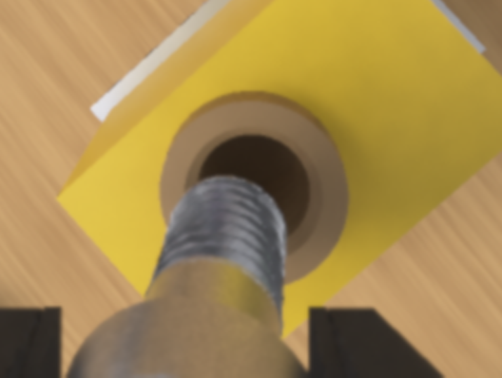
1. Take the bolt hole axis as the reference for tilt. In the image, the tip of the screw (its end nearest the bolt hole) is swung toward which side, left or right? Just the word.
right
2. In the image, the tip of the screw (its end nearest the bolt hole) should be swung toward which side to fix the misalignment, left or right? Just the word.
left
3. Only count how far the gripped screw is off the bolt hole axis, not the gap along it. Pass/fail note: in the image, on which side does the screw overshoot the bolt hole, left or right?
Left
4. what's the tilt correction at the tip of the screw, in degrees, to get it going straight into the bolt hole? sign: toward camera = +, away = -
-3.2°
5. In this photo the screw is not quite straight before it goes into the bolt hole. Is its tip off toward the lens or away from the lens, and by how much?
Toward the lens, 3.2°
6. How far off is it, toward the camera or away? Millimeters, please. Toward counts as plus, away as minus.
-3 mm
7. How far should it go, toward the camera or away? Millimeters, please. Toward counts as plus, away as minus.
+3 mm
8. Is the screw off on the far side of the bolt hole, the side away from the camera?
Yes
